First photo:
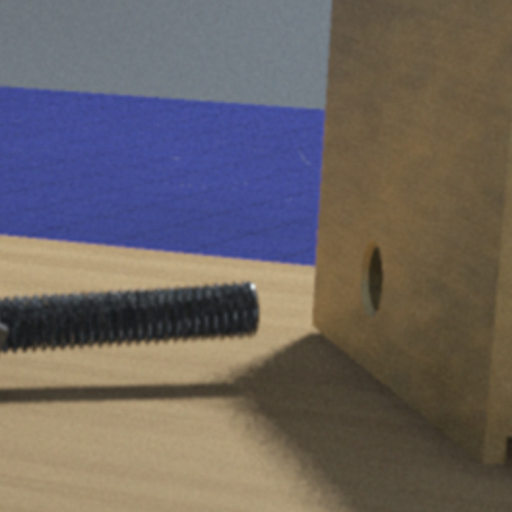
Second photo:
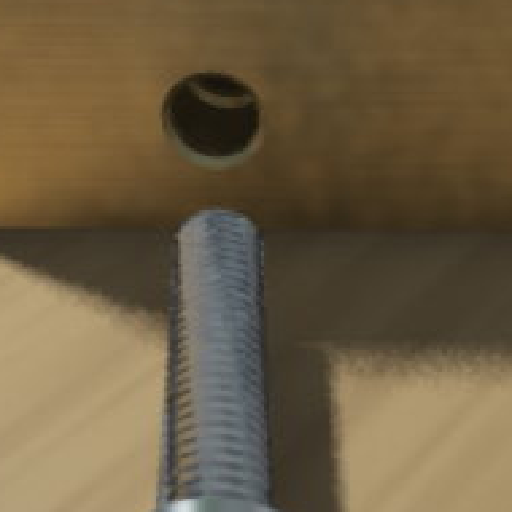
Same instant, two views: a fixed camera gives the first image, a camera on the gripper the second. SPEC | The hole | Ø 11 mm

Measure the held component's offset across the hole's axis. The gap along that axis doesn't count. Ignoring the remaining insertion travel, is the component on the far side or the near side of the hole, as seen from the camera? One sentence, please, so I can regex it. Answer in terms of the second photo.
It is on the far side.

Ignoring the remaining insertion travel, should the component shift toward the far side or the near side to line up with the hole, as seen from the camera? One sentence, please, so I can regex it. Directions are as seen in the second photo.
It should shift toward the near side.

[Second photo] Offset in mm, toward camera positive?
-4.0 mm

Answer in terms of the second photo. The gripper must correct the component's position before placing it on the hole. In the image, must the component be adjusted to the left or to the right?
To the left

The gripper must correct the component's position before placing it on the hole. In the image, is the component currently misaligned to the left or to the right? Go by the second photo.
To the right

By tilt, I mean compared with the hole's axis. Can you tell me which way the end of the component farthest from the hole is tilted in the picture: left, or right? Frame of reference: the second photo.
Right
